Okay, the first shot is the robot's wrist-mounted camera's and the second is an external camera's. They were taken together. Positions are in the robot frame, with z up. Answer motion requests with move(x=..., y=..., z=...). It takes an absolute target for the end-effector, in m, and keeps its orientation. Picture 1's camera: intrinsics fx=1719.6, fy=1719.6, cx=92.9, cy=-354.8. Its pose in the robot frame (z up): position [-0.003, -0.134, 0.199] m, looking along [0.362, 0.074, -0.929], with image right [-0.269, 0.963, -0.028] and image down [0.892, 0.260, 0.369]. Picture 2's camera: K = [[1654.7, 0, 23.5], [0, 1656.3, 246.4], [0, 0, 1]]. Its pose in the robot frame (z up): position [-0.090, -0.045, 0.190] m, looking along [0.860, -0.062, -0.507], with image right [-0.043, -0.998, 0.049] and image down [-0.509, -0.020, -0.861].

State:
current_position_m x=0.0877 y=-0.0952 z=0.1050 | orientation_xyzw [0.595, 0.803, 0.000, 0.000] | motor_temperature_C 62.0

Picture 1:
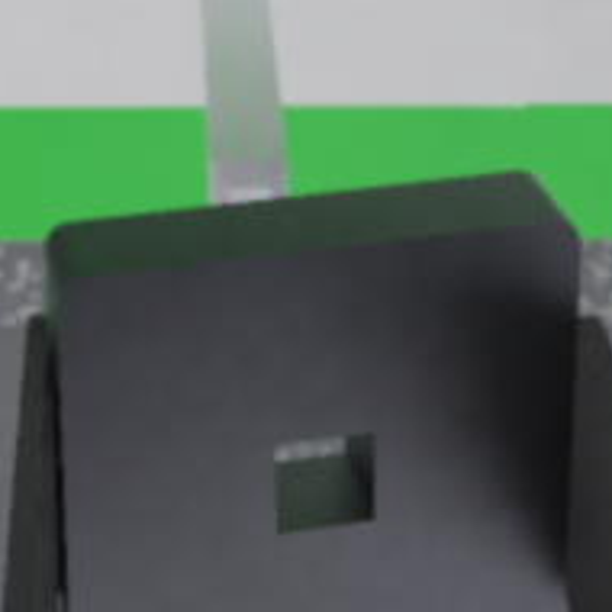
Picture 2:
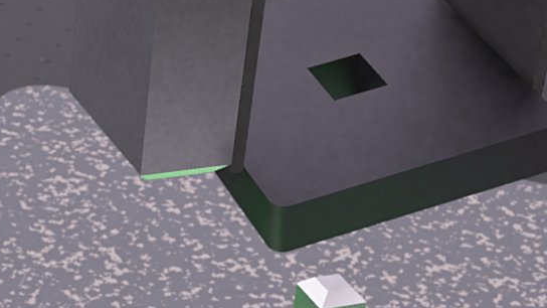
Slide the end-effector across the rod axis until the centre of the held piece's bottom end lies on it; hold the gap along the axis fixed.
move(x=0.0882, y=-0.0973, z=0.1050)
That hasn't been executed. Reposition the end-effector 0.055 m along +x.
move(x=0.1427, y=-0.0952, z=0.1050)
